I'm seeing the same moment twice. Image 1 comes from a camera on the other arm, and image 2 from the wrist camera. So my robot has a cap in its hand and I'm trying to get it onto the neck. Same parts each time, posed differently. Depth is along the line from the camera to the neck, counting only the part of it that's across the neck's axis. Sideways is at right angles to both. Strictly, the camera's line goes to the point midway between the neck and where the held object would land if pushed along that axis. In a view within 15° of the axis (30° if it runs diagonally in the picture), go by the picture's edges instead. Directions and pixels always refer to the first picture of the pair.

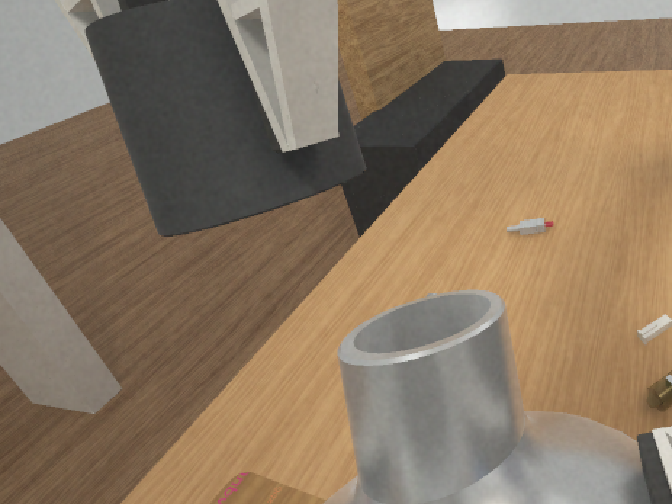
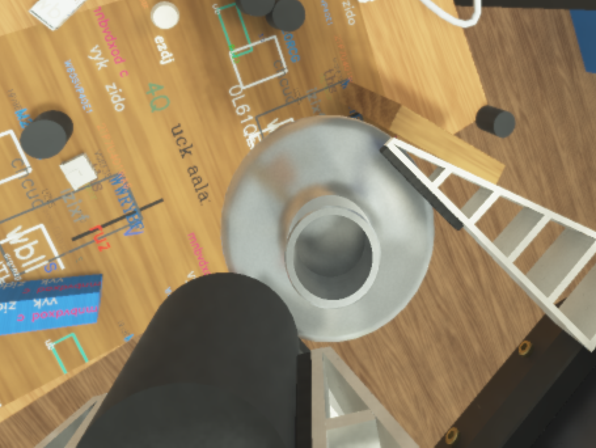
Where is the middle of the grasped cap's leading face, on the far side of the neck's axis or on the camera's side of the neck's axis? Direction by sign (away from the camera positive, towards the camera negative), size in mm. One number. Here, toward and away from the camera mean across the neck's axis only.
15.4
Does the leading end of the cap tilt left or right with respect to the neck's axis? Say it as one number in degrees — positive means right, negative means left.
7

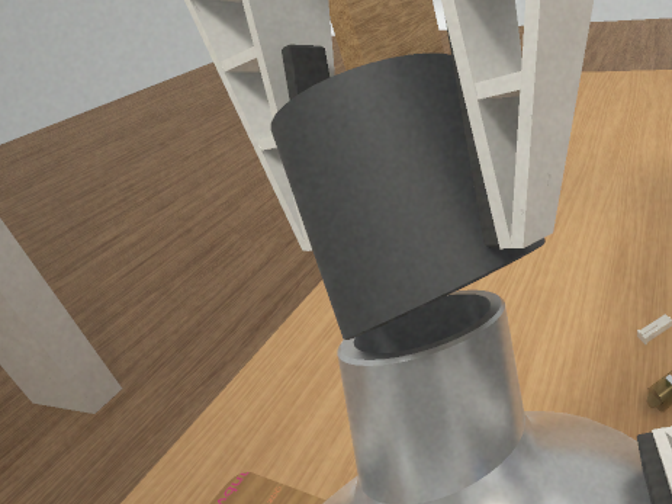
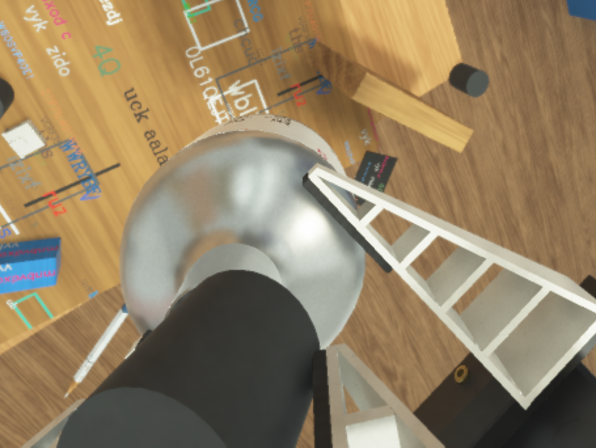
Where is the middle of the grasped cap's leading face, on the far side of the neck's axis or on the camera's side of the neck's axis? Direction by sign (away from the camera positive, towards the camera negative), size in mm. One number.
-4.3
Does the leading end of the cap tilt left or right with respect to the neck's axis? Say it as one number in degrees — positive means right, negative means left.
11

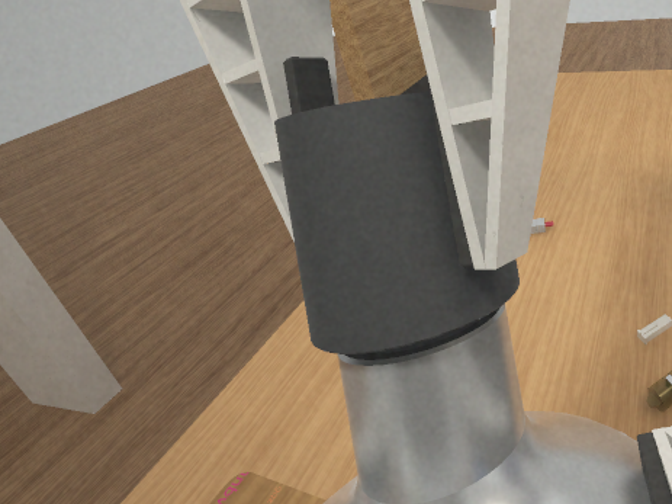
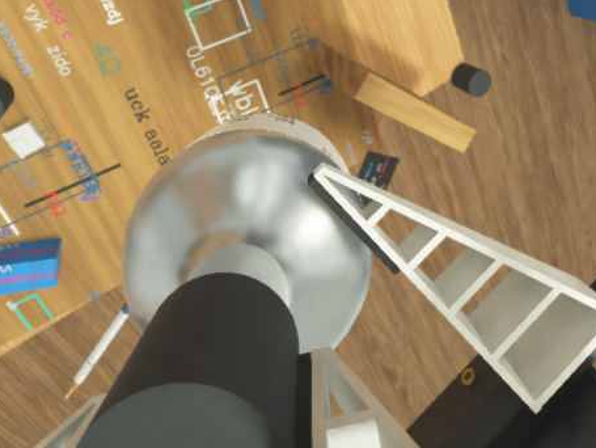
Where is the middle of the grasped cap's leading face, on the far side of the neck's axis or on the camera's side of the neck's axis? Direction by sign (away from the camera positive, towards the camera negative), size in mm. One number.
0.0
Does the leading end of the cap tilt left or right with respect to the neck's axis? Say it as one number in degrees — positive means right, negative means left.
0

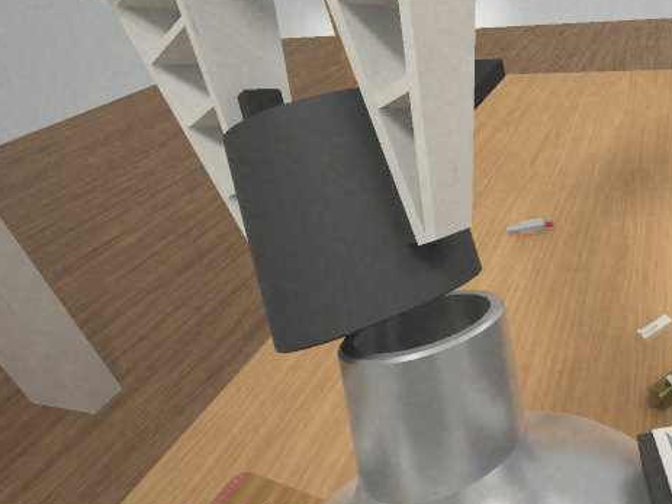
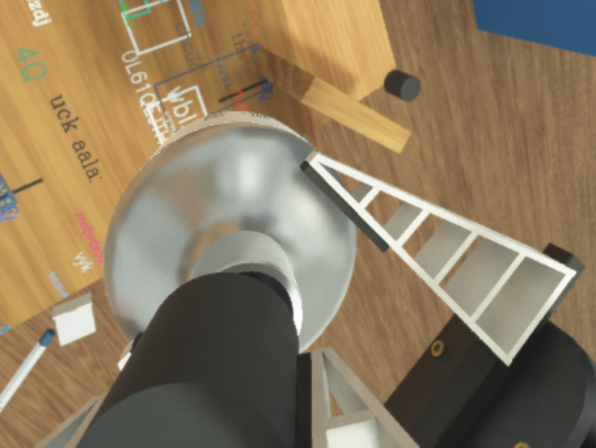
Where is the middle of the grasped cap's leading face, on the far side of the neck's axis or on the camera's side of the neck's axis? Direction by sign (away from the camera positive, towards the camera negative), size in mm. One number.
2.5
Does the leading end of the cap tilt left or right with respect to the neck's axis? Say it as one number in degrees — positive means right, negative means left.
6
